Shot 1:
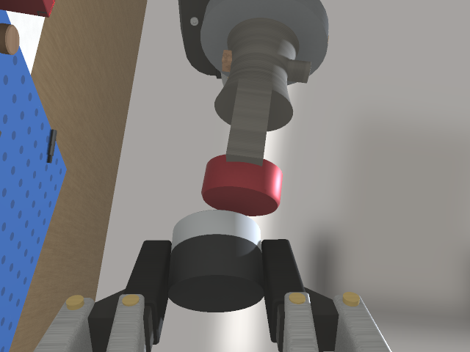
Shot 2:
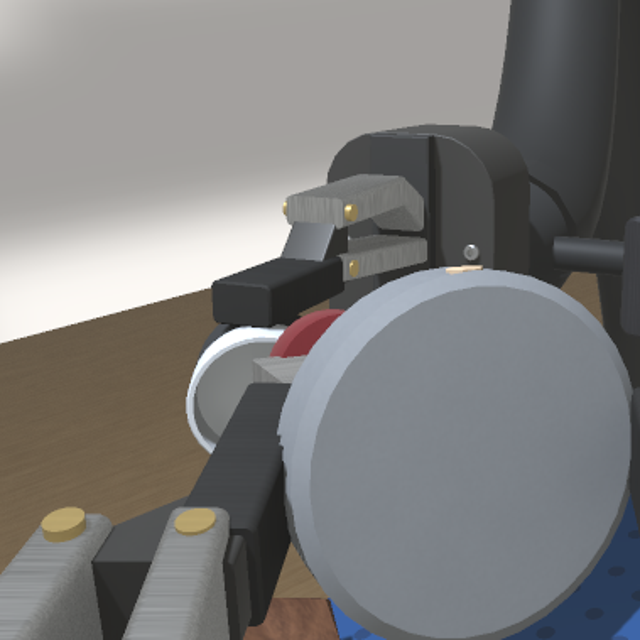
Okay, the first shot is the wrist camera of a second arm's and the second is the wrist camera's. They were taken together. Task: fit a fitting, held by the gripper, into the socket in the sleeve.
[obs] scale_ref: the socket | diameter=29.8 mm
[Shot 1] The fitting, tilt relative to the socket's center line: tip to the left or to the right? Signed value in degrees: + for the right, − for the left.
-9
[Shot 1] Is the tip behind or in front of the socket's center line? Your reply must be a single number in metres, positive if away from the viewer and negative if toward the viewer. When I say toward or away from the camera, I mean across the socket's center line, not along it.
-0.015
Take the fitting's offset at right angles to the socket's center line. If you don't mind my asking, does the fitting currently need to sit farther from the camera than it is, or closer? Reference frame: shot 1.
farther
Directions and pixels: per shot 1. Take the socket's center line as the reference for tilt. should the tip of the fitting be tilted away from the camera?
no
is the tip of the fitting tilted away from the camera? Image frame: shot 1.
yes
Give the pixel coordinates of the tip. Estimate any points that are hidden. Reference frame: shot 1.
[239, 202]
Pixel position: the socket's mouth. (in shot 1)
[216, 233]
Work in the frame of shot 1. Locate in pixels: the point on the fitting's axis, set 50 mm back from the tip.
[256, 89]
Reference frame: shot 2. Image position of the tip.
[328, 370]
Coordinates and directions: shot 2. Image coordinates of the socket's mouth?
[262, 404]
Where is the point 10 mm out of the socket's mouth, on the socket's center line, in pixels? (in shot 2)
[261, 421]
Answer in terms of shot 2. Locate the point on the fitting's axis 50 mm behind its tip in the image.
[403, 413]
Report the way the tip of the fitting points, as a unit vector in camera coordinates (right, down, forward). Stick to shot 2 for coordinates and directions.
[-0.47, -0.02, 0.88]
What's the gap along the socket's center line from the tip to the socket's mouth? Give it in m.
0.004 m
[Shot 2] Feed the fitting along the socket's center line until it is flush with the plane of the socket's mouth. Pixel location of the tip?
[327, 364]
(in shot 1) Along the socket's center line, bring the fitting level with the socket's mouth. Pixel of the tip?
[240, 211]
